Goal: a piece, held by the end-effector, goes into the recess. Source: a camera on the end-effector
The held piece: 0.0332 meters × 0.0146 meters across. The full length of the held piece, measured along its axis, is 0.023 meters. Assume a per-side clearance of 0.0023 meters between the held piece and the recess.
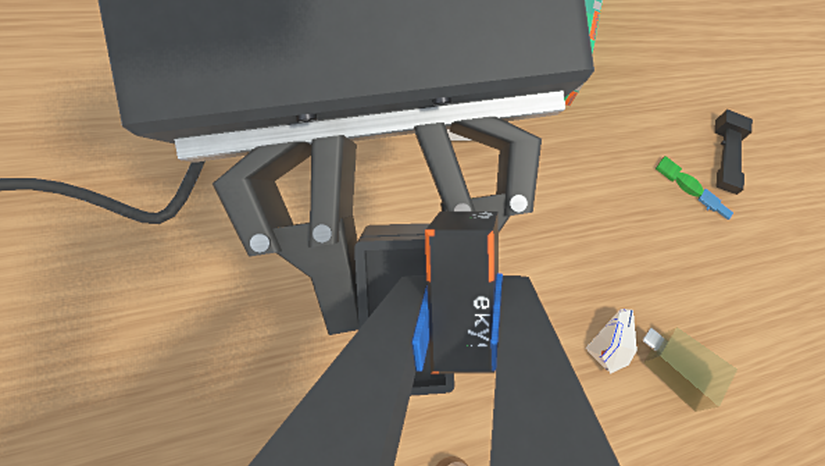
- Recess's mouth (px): (406, 320)
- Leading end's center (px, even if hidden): (470, 274)
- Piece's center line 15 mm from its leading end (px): (464, 293)
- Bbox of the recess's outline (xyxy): [364, 247, 445, 390]
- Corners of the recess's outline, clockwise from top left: (364, 250), (441, 247), (445, 385), (372, 390)
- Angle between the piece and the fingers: 18°
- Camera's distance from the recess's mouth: 15.6 cm
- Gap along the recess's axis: 1.6 mm
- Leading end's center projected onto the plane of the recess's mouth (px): (470, 272)
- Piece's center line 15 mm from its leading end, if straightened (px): (475, 291)
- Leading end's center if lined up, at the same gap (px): (406, 322)

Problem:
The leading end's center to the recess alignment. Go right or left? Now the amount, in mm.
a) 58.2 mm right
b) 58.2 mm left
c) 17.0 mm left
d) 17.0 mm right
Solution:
c

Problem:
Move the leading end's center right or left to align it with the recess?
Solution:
Left

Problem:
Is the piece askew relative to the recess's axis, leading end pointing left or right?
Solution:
Right

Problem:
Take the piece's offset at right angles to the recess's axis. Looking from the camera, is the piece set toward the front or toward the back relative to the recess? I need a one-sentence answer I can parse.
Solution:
It is set toward the front.

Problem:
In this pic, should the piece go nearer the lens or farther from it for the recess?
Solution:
Farther

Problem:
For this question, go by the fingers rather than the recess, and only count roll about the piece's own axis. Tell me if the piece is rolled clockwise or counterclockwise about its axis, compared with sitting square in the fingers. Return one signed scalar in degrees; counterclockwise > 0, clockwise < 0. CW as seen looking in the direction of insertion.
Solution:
0
